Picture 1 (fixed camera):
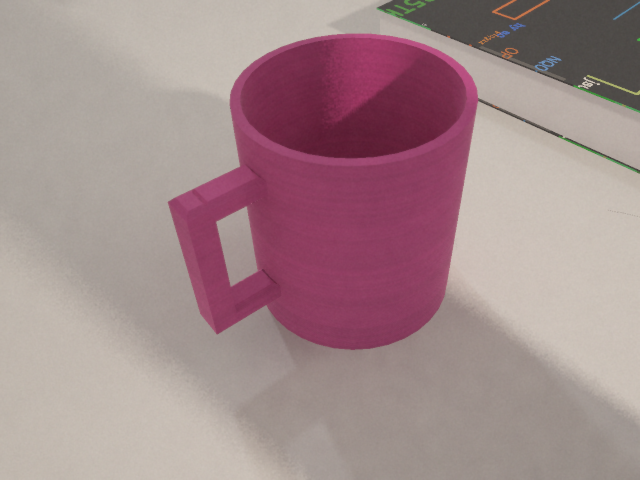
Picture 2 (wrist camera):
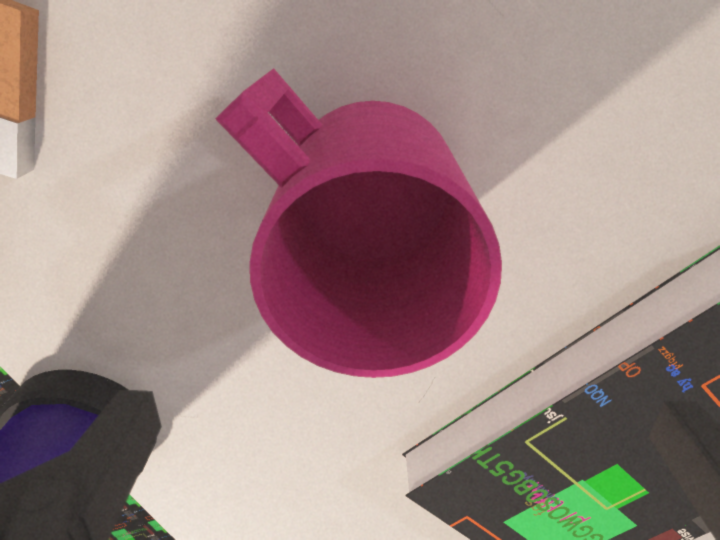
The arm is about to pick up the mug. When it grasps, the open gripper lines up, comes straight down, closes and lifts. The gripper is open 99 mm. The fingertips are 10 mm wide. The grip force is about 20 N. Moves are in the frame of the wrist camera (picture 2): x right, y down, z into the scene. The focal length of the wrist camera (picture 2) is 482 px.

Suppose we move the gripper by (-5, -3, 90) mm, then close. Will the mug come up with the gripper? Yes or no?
No

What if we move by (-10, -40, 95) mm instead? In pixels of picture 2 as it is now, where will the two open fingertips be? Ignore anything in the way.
(232, 238) and (483, 243)

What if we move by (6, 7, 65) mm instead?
(258, 374) and (555, 380)

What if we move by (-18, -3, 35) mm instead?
(145, 362) and (509, 369)

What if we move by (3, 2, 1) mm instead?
(177, 418) and (669, 428)

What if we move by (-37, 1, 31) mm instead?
(67, 378) and (443, 386)

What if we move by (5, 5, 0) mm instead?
(182, 436) and (680, 445)
